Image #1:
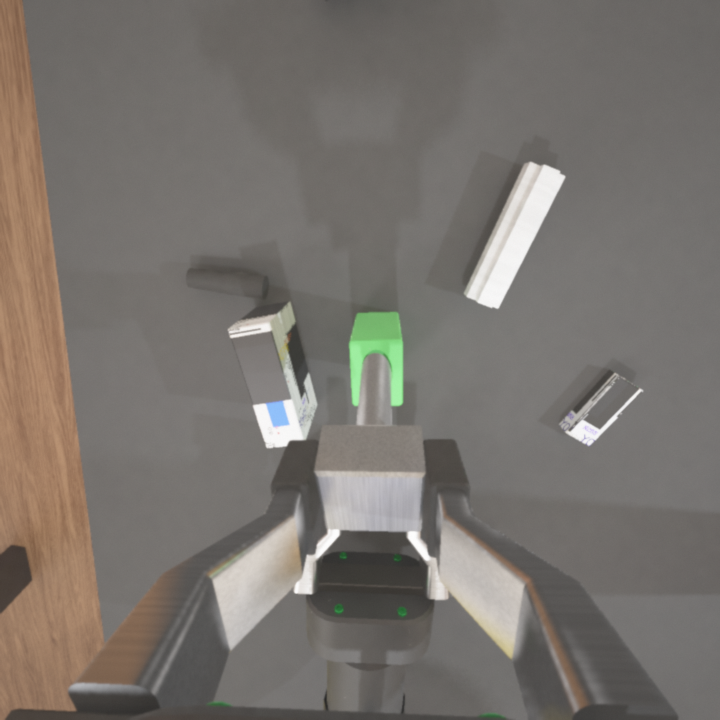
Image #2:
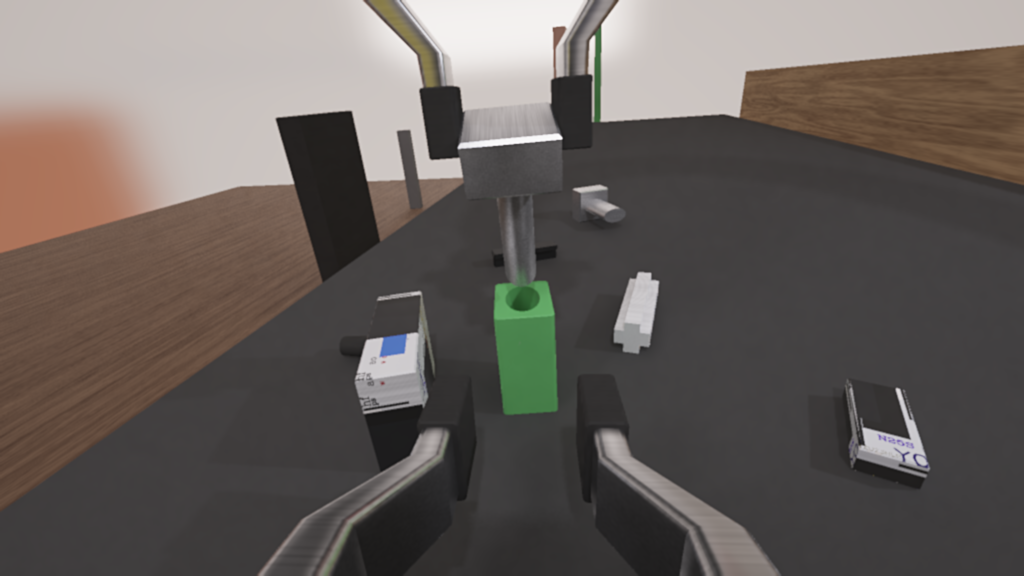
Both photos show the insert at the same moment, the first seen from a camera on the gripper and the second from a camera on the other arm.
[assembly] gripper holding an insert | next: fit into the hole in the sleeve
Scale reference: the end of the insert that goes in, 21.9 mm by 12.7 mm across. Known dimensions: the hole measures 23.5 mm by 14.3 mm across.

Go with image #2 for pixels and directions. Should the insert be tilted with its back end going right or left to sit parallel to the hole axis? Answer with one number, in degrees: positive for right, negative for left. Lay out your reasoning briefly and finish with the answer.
Tip at (520, 269)
50 mm back along its center line: (510, 153)
If it were straight, that would be at (511, 142)
The difference has a component of 1.8 px left
At about 2.86 px/mm, that's 1.8 / 2.86 = 0.6 mm
Its back end leans asin(0.6 / 50) = 1° that way, so its tip points right
So: +1
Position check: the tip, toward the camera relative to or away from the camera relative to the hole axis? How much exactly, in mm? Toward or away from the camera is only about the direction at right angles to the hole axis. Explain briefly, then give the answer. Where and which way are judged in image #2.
Image #2: tip at (520, 269), hole at (522, 298)
Image #1: tip at (376, 373), hole at (376, 374)
Let g be the gap along the axis, d the offset away from image #2's camera, and s the offset to the right in image #2
s ≈ 0.0 mm
In image #2 it looks 11.9 mm out along the axis: 0.9 g + 0.44 d = 11.9
In image #1 it looks -0.2 mm out along the axis: 0.4 g - 0.91 d - 0.05 s = -0.2
Solving: g = 10.8 mm, d = 5.0 mm
So: Away, 5.0 mm
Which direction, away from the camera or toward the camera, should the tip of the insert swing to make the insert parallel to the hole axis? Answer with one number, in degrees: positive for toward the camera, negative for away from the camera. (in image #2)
+17
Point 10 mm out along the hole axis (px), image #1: (376, 383)
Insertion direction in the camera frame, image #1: [0.05, -0.37, 0.93]
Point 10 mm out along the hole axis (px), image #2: (521, 275)
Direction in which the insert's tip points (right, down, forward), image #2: [0.08, 0.75, 0.66]
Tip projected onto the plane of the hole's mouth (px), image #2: (522, 292)
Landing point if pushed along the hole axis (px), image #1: (376, 363)
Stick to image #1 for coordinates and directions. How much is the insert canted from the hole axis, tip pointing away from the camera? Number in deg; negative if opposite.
-17
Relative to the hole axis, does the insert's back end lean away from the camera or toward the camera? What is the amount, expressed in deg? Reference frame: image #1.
Away, 17 degrees
